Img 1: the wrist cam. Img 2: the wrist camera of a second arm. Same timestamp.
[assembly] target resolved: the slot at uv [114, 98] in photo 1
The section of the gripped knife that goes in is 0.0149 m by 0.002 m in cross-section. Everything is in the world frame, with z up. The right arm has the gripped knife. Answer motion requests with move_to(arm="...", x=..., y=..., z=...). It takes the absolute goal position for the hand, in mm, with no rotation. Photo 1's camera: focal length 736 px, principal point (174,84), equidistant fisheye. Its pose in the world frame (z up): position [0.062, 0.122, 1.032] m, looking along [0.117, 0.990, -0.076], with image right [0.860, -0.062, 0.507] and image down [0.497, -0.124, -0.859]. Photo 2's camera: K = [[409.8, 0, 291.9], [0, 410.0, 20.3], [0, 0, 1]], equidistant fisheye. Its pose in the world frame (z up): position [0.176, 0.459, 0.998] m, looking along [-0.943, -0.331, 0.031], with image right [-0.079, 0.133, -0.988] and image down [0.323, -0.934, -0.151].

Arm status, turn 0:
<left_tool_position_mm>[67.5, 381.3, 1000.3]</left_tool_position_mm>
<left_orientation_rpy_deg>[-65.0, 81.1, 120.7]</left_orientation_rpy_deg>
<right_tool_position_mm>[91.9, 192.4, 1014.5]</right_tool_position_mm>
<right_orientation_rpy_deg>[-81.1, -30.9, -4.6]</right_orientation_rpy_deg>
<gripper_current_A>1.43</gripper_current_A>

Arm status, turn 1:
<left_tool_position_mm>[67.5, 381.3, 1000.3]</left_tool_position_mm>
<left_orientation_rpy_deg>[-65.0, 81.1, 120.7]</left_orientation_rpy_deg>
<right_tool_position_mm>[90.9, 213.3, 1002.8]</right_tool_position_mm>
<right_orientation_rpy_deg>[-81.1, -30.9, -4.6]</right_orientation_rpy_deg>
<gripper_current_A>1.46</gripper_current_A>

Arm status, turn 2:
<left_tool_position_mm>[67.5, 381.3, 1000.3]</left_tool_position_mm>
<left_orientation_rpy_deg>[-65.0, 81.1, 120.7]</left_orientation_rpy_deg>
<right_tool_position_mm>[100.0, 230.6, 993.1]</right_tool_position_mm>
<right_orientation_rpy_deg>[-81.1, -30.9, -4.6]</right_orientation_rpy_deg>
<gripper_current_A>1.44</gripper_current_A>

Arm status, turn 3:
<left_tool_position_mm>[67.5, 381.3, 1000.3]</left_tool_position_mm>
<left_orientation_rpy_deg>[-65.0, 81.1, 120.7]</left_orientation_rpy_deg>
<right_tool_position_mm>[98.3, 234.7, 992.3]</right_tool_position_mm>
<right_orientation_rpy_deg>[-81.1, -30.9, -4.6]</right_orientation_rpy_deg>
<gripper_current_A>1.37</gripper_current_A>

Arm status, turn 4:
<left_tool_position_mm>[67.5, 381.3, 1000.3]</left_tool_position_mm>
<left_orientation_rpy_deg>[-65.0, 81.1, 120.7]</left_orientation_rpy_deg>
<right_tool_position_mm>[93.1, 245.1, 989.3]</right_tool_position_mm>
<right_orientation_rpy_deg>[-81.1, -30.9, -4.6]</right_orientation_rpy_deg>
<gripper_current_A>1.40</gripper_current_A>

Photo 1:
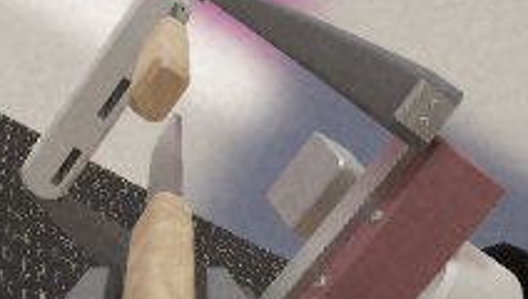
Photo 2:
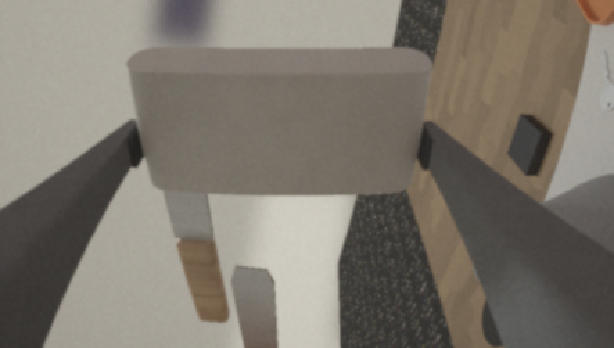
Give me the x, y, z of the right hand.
[93.1, 245.1, 989.3]
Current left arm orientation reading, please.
[-65.0, 81.1, 120.7]
